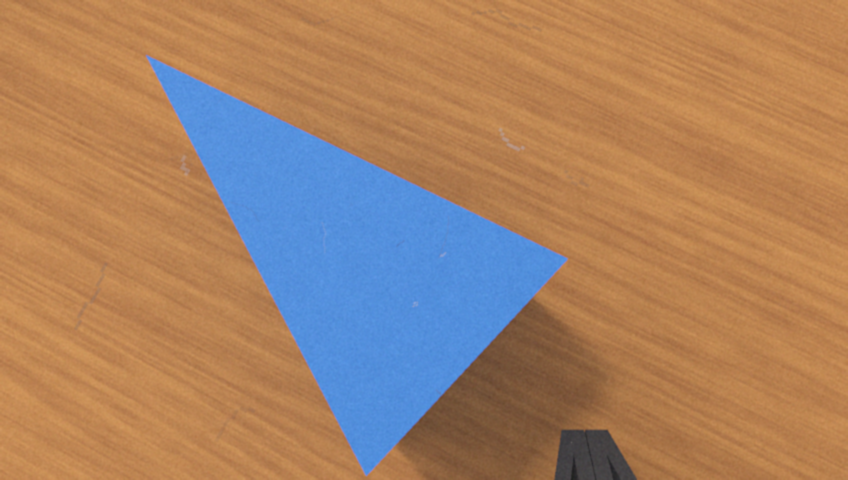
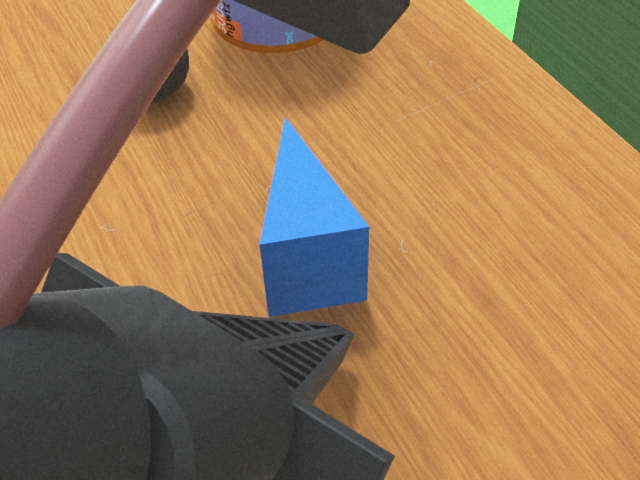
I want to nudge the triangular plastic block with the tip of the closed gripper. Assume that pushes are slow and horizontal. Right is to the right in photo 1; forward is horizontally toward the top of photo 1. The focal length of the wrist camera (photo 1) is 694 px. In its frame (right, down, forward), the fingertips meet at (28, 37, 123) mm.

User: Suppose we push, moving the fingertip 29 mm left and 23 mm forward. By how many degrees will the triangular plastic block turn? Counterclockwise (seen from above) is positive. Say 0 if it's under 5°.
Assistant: 0

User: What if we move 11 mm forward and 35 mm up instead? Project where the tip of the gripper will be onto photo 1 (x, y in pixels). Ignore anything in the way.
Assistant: (630, 393)

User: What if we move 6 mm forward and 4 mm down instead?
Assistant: (575, 415)

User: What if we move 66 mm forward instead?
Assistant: (566, 100)
